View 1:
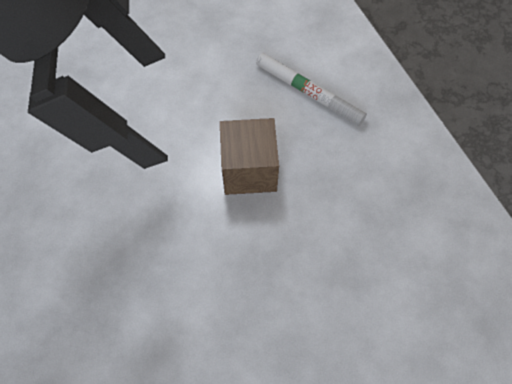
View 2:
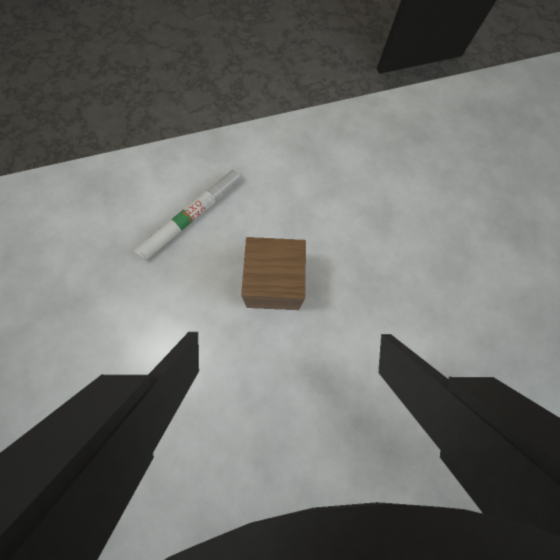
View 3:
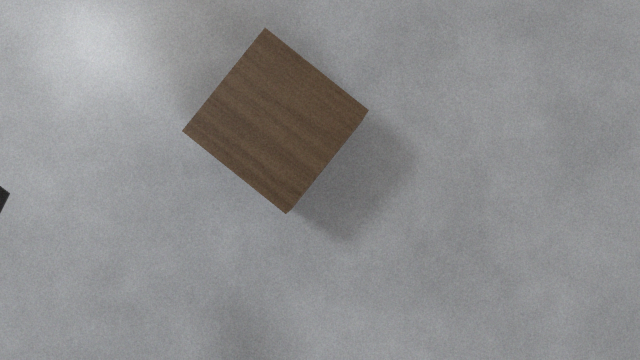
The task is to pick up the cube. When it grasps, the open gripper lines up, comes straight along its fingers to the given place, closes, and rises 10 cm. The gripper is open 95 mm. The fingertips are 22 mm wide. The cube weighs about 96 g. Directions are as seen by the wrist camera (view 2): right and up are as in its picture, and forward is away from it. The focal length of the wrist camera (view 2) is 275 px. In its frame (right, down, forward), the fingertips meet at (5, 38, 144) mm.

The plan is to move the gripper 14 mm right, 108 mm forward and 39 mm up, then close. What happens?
A finger hits the cube on the way in.

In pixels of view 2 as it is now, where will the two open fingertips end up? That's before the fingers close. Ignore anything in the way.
(249, 278) and (351, 279)
